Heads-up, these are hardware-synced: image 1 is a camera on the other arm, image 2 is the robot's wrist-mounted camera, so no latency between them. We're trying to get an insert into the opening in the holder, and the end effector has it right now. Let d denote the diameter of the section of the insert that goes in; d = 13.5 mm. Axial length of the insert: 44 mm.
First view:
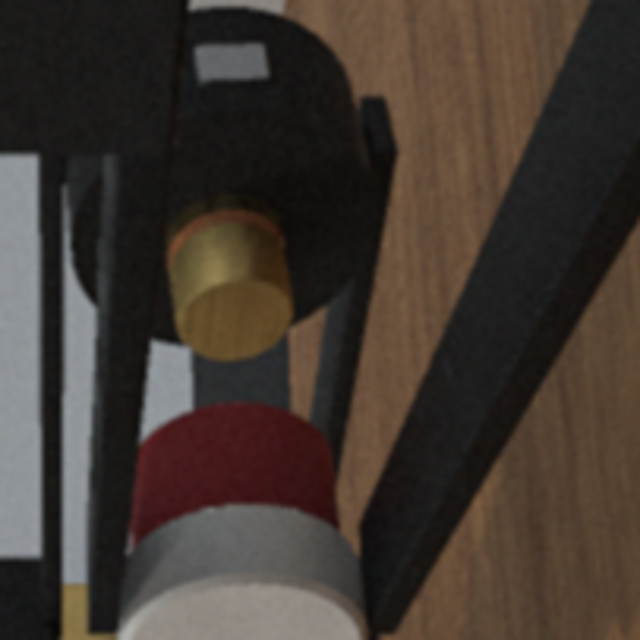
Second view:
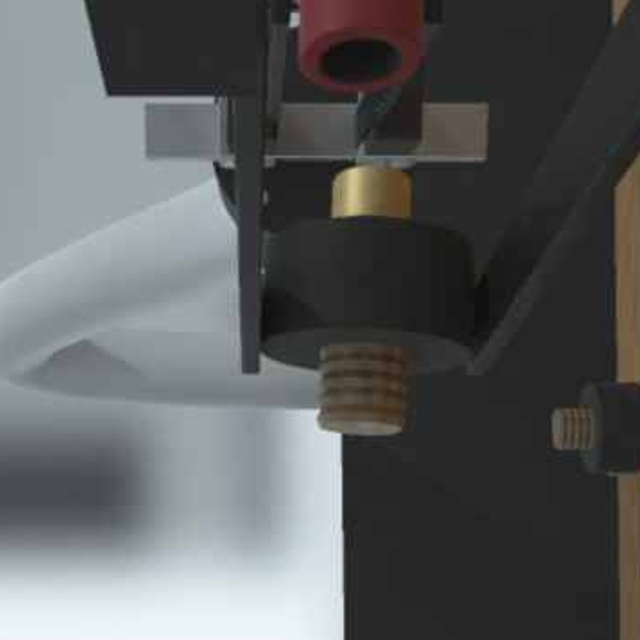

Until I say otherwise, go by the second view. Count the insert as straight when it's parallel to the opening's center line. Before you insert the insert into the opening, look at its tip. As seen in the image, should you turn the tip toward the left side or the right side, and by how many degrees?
The left side, 3.3 degrees
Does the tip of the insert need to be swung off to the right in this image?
No.
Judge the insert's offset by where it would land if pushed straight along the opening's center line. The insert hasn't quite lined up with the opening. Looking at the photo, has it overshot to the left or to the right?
It has overshot to the right.
